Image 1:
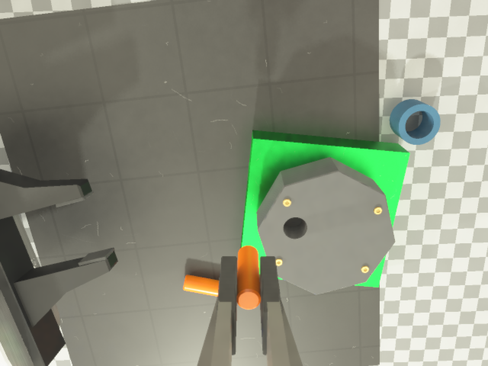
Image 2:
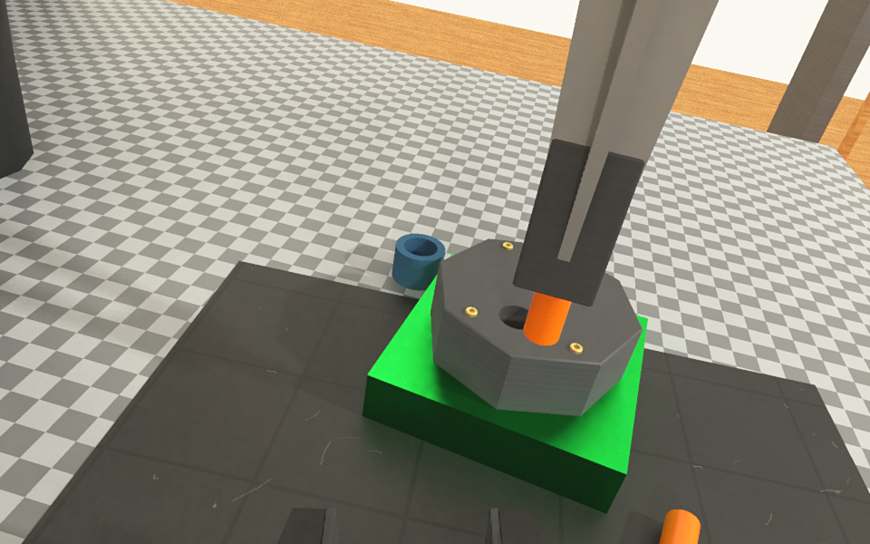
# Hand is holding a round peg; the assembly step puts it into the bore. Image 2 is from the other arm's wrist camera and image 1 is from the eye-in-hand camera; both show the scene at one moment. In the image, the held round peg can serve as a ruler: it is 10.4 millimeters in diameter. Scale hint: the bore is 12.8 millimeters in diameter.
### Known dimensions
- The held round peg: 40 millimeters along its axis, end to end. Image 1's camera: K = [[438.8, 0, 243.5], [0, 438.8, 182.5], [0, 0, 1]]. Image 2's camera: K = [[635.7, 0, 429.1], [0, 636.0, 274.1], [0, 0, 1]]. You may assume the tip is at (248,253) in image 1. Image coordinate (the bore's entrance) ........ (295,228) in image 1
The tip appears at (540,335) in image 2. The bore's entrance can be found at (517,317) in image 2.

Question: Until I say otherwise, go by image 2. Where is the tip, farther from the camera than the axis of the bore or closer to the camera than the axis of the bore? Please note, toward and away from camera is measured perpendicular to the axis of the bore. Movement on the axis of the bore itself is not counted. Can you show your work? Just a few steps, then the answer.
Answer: Image 2: tip at (540,335), bore at (517,317)
Image 1: tip at (248,253), bore at (295,228)
Let g be the gap along the axis, d the offset away from image 2's camera, and s the offset to the right in image 2
s ≈ 8.3 mm
In image 2 it looks -3.3 mm out along the axis: 0.81 g + 0.59 d - 0.01 s = -3.3
In image 1 it looks -26.2 mm across the axis (right is positive): 0.96 d - 0.29 s = -26.2
Solving: g = 14.1 mm, d = -24.8 mm
Final answer: closer
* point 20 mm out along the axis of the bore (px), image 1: (299,246)
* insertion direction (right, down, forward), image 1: [0.00, -0.35, 0.94]
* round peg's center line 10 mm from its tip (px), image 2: (548,308)
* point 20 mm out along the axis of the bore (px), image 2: (531,268)
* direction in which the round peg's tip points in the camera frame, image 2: [-0.14, 0.81, 0.56]
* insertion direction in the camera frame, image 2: [-0.15, 0.81, 0.56]
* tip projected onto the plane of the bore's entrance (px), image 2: (528,371)
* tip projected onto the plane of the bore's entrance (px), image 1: (247,240)
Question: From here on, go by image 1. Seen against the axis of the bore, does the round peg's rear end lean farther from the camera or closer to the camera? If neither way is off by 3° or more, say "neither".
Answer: neither
